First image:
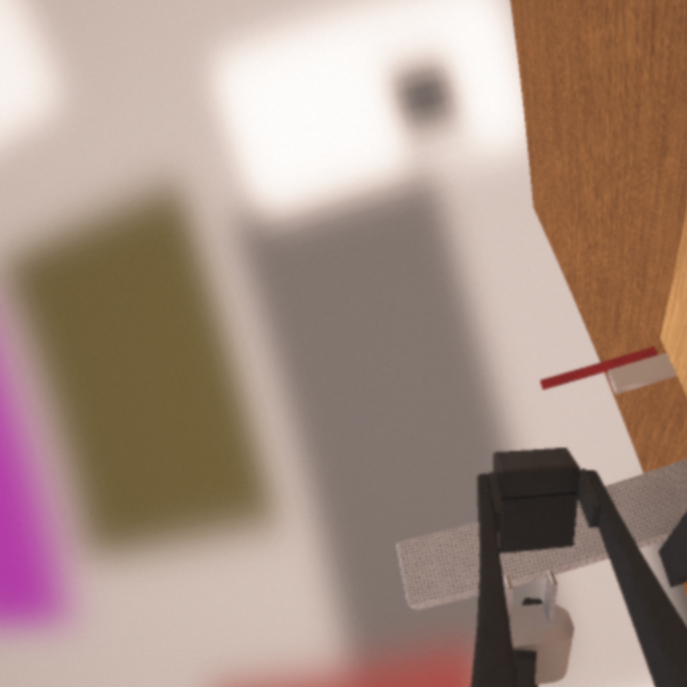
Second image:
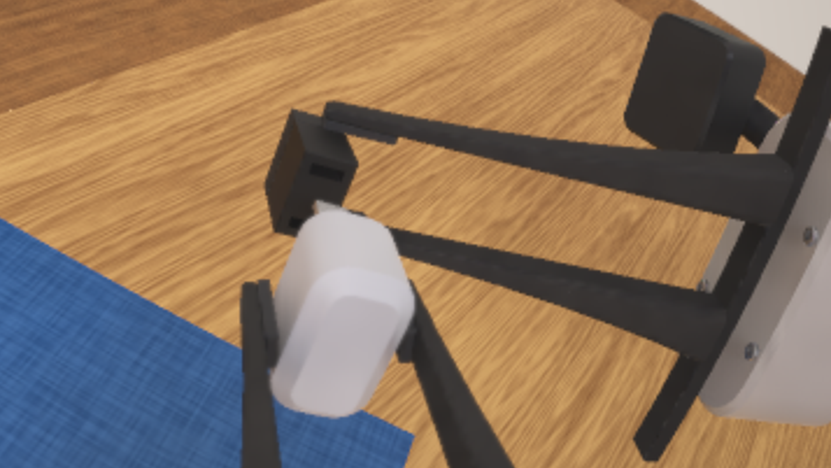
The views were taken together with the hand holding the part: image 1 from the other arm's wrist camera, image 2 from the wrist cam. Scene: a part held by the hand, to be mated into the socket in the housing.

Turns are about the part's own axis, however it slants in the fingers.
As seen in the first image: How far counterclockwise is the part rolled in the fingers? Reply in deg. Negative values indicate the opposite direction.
17
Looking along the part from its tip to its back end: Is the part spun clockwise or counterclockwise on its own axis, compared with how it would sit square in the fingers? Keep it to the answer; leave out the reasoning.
Counterclockwise
